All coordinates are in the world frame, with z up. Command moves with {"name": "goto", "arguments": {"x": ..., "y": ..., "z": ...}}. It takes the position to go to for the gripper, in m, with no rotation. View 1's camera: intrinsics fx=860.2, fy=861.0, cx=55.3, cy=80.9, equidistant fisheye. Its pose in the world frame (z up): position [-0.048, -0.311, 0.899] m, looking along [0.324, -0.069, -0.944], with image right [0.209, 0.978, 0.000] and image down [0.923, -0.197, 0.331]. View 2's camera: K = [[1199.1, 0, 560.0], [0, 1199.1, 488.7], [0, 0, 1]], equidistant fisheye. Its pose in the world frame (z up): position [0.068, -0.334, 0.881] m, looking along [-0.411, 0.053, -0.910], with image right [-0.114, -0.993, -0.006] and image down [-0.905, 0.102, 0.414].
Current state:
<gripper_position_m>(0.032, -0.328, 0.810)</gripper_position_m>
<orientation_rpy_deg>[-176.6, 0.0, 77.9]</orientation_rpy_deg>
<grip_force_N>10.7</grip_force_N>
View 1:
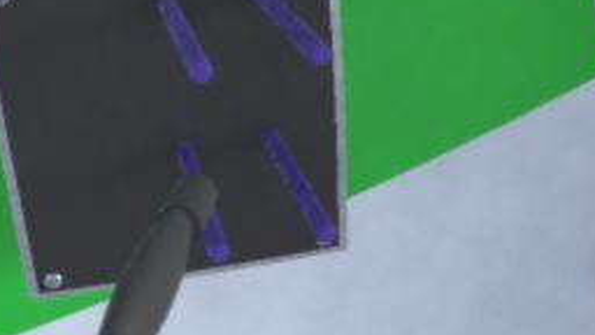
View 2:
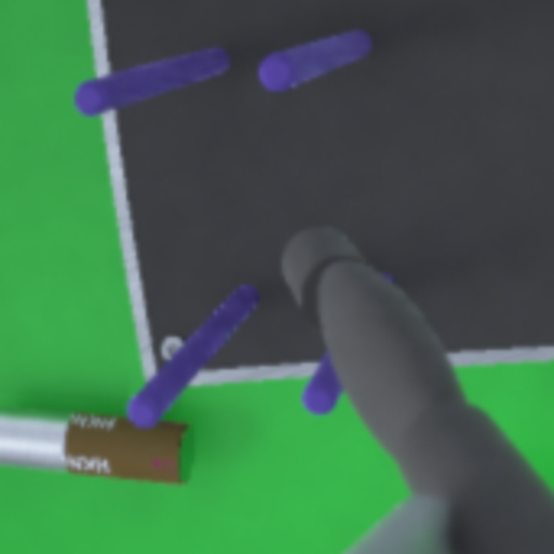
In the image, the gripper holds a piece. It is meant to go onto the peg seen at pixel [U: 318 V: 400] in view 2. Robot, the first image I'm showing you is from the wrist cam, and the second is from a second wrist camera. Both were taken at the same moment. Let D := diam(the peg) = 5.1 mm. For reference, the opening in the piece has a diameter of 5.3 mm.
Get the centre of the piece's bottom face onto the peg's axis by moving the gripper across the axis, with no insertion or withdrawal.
{"name": "goto", "arguments": {"x": 0.010, "y": -0.322, "z": 0.810}}

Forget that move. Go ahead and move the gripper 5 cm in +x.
{"name": "goto", "arguments": {"x": 0.082, "y": -0.328, "z": 0.810}}
